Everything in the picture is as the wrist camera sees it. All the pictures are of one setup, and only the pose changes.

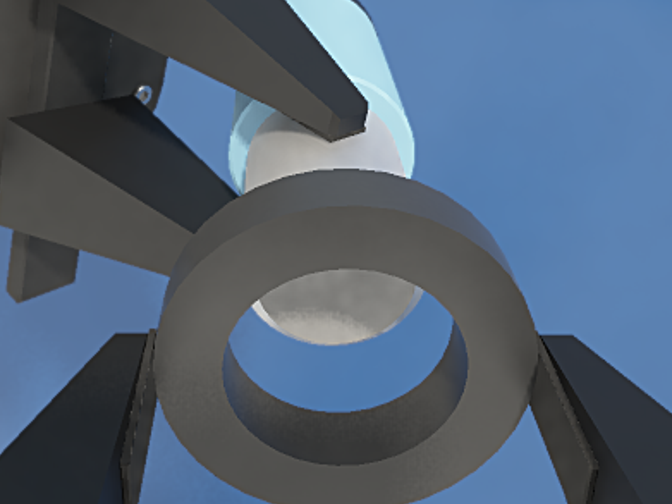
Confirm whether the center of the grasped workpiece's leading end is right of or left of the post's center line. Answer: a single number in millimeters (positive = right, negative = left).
-0.2
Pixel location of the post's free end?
(335, 277)
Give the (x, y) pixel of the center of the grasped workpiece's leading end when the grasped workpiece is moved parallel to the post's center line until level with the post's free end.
(334, 278)
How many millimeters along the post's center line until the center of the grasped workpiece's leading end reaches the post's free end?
8.7 mm

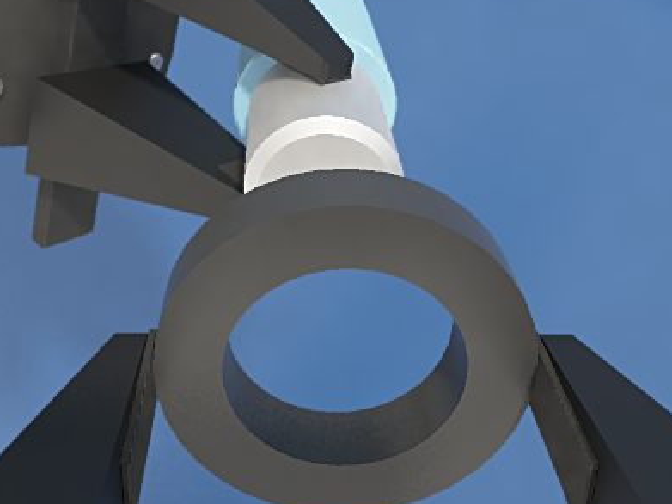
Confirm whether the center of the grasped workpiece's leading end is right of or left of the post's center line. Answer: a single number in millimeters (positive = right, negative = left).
0.0
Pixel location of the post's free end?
(324, 195)
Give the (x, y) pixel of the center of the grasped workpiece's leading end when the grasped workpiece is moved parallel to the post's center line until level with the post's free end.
(324, 195)
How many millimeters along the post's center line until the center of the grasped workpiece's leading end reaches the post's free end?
29.0 mm
